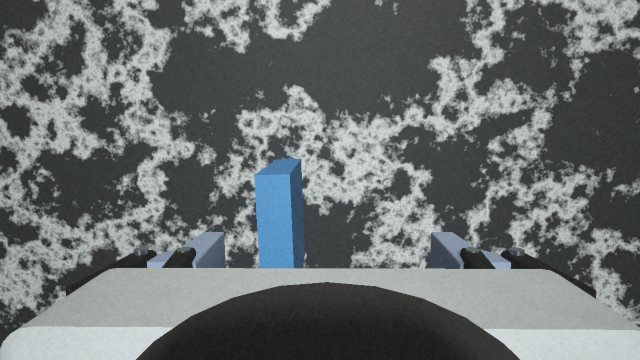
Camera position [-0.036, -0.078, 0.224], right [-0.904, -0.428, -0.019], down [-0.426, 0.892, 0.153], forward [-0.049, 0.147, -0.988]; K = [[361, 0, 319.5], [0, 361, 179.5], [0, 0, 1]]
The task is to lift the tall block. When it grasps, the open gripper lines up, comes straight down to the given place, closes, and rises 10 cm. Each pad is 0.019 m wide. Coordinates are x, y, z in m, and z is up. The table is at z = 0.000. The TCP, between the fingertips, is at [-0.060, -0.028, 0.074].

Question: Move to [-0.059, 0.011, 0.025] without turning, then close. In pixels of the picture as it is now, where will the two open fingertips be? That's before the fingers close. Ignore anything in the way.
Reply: [222, 279] and [374, 280]

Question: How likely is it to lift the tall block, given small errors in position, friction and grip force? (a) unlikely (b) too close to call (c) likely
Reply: c

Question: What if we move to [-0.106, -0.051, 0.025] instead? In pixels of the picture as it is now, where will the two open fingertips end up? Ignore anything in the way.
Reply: [340, 221] and [498, 221]

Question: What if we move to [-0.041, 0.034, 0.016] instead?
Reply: [184, 293] and [328, 294]

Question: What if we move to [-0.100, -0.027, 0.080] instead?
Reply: [306, 298] and [517, 299]

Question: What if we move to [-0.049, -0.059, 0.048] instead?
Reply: [244, 170] and [425, 170]
